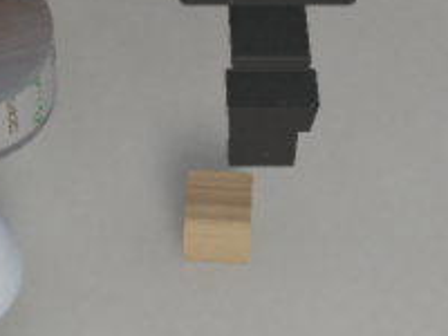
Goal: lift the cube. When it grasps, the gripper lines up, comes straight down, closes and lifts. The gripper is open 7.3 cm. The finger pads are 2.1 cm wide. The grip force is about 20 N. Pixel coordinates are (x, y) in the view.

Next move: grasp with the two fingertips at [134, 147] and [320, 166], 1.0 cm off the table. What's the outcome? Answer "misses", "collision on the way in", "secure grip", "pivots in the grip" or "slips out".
misses
